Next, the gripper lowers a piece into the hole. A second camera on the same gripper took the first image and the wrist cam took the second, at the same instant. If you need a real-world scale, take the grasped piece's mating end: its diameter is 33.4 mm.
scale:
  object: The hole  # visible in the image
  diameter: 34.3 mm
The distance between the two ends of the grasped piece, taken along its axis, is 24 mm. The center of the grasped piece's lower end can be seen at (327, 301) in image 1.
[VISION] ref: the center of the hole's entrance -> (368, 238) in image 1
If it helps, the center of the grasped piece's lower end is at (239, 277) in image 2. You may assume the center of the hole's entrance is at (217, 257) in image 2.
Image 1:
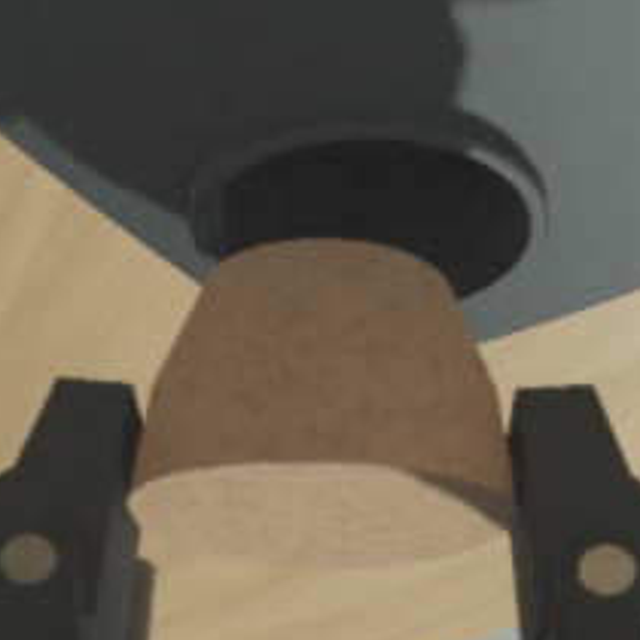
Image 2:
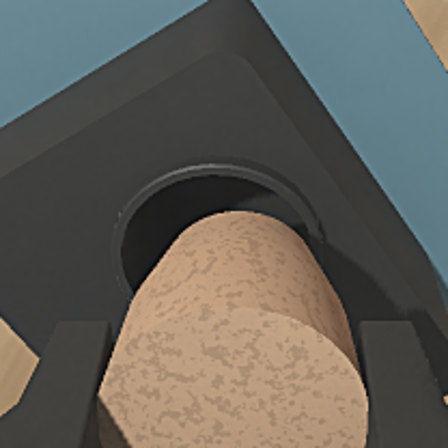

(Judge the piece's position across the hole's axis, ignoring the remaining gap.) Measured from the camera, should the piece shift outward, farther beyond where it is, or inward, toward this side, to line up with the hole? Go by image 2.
Outward
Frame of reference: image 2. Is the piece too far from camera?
No
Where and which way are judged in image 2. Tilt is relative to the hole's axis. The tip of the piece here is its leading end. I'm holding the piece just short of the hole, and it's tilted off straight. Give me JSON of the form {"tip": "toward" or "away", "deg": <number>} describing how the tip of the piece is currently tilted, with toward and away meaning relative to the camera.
{"tip": "away", "deg": 2}
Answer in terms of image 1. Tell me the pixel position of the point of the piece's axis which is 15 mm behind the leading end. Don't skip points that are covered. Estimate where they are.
(324, 433)
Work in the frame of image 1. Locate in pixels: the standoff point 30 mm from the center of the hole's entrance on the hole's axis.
(369, 503)
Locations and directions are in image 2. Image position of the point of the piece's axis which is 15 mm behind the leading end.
(235, 356)
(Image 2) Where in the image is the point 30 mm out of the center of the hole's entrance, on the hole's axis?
(201, 429)
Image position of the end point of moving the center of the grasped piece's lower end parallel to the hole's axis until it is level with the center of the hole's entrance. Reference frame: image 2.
(241, 248)
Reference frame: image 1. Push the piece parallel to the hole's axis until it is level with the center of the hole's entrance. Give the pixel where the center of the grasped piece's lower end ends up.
(328, 248)
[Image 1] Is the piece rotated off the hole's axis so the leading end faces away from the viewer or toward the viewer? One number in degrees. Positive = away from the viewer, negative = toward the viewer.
-2
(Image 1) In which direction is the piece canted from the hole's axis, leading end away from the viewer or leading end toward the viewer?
Toward
